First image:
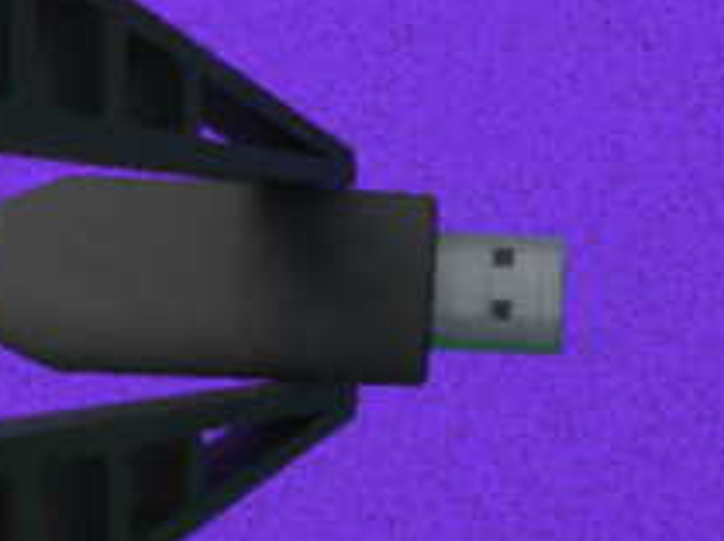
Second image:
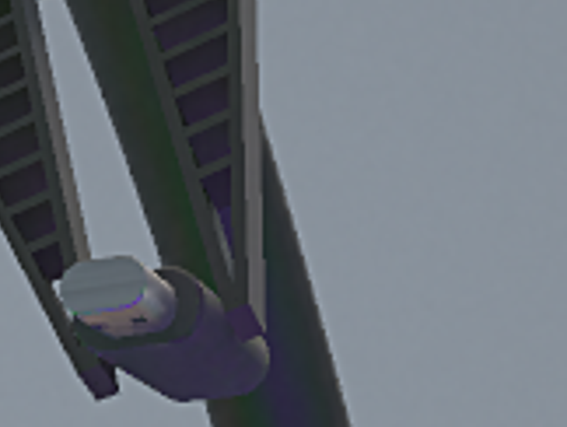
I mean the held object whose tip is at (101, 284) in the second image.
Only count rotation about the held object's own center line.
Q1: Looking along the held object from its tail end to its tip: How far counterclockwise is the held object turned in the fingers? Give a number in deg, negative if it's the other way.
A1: 16

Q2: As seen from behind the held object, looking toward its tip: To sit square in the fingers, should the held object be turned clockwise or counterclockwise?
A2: Clockwise

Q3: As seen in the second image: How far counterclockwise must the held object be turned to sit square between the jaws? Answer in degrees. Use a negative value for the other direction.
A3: 16
